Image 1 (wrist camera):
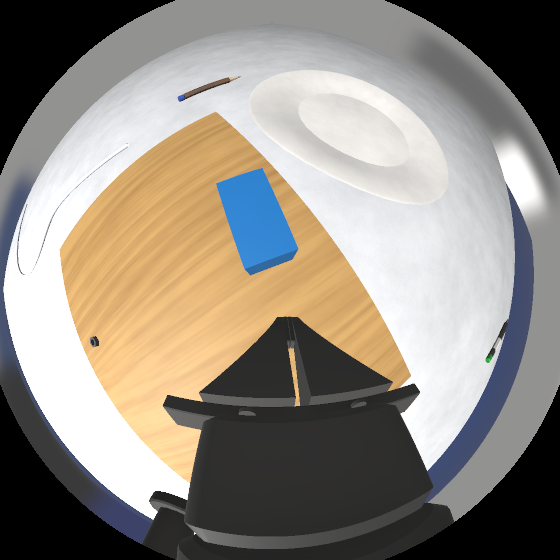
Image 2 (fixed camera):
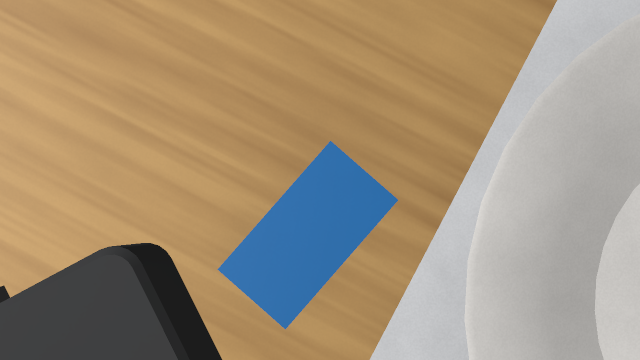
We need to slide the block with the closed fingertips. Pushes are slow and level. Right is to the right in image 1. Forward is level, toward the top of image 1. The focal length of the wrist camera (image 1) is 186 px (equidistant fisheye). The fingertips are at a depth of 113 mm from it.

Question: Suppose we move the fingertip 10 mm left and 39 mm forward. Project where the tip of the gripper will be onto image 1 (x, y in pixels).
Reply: (271, 257)

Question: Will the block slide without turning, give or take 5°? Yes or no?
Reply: Yes
